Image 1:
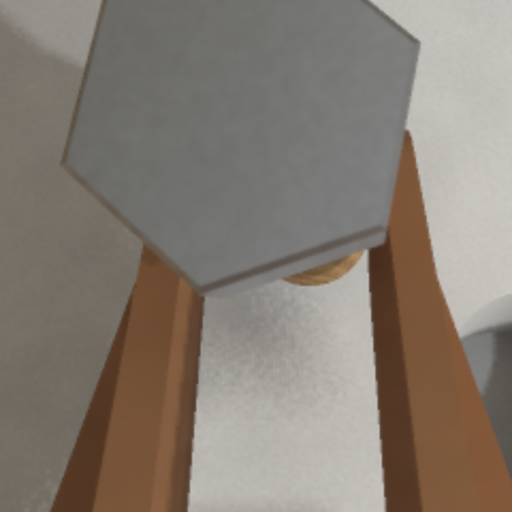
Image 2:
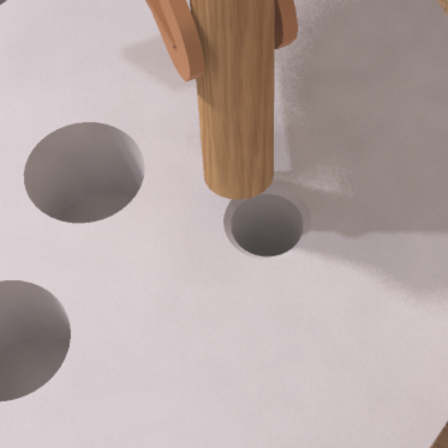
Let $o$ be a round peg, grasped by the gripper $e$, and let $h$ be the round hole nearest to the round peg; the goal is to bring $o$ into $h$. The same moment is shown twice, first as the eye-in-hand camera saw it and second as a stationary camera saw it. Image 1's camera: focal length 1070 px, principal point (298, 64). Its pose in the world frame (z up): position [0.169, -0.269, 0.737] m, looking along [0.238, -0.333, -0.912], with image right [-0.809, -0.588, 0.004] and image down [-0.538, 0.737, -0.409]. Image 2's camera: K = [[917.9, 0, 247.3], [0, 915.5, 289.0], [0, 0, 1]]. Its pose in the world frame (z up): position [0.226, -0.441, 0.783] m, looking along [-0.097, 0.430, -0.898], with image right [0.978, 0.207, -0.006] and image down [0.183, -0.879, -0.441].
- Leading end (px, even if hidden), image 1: (309, 225)
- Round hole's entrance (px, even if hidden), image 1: (287, 176)
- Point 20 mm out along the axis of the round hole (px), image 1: (286, 135)
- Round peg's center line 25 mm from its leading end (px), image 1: (300, 207)
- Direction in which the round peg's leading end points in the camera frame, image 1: [0.06, 0.24, 0.97]
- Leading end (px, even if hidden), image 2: (238, 177)
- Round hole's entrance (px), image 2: (267, 221)
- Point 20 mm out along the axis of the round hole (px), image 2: (268, 181)
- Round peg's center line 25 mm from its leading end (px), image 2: (236, 107)
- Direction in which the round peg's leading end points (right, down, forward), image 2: [0.02, 0.60, 0.80]
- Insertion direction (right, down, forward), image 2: [0.01, 0.44, 0.90]
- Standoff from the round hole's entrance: 9.0 mm
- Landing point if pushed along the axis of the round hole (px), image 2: (239, 195)
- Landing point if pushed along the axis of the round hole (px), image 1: (309, 239)

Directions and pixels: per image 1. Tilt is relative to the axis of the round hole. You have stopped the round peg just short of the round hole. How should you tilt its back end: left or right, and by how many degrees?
Right, 4°

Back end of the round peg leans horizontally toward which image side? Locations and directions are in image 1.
Left

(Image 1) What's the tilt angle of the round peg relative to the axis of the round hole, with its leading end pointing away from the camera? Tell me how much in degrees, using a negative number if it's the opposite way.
10

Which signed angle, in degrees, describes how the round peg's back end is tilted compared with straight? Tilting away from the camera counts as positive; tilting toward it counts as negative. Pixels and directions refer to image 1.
-10°

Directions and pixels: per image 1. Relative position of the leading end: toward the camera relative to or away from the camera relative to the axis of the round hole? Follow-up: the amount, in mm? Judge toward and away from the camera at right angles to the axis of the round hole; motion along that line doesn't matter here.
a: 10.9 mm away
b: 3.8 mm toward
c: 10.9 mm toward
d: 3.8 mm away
c

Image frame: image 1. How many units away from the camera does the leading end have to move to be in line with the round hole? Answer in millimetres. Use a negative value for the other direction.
10.9

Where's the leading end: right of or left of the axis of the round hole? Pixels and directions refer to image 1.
Right

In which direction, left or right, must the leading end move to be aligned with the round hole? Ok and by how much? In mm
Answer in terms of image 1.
Left, 3.7 mm

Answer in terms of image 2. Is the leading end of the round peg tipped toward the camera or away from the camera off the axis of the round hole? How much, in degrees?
Toward, 11°

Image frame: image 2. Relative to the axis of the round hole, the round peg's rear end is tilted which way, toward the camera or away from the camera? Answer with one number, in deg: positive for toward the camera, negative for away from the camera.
-11

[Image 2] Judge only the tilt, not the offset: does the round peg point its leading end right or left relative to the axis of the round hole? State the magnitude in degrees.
Right, 1°
